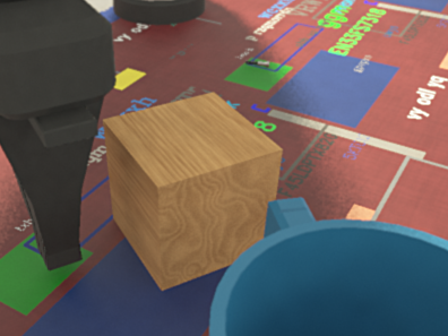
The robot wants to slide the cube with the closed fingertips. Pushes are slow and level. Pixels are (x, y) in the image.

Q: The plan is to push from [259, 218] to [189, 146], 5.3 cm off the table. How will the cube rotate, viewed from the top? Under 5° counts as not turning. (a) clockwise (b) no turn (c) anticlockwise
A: b
